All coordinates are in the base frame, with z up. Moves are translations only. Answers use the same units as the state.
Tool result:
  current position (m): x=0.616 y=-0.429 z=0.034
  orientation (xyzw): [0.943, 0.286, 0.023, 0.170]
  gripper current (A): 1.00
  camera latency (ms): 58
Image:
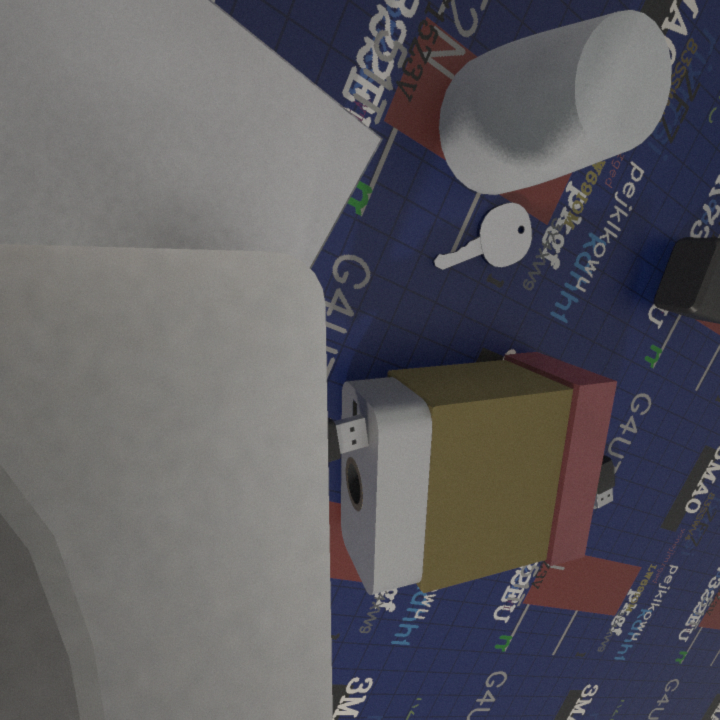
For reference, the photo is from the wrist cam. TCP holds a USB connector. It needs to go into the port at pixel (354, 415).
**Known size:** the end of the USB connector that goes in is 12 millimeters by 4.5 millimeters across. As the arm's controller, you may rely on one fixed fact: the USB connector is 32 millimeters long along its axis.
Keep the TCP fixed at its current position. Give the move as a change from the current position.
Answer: x=0.000 y=0.000 z=0.000

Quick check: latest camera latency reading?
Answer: 58 ms
